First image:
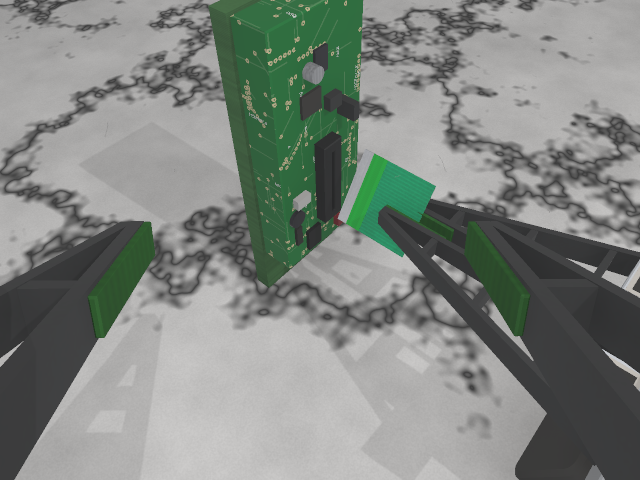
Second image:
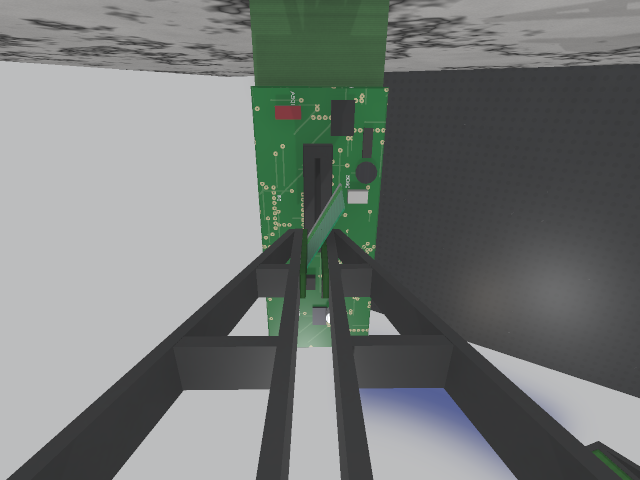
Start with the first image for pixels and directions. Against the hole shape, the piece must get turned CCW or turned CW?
CCW
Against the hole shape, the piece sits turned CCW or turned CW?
CW
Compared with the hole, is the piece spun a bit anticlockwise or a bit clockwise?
clockwise
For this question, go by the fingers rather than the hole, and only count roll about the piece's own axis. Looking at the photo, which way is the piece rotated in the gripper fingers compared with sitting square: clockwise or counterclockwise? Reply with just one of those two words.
clockwise
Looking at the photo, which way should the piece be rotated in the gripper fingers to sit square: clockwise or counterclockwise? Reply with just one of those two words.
counterclockwise
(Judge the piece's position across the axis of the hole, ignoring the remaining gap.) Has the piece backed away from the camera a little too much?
No
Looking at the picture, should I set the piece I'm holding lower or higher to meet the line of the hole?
lower
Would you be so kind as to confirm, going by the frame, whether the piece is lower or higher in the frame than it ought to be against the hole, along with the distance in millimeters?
Higher, 2.6 mm
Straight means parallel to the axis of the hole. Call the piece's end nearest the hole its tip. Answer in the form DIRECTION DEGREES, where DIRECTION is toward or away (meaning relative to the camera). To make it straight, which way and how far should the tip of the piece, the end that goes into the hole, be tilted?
away 4
